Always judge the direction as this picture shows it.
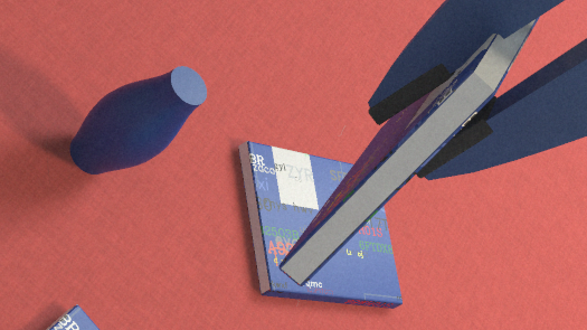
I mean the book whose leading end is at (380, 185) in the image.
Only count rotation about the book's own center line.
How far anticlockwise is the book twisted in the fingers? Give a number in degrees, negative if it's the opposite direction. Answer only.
12
